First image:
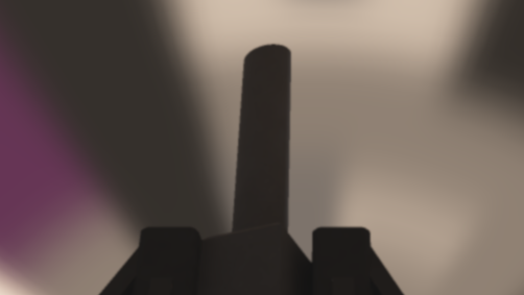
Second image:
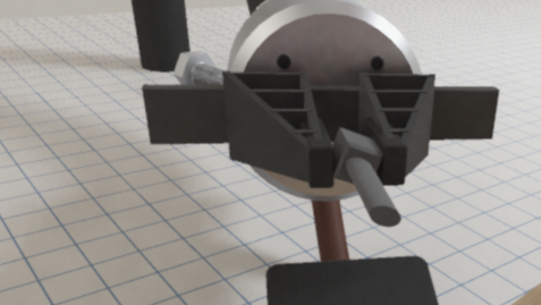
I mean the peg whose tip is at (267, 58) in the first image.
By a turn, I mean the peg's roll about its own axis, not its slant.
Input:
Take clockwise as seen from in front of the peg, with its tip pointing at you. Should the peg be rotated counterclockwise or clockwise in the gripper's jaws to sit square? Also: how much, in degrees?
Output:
21° counterclockwise
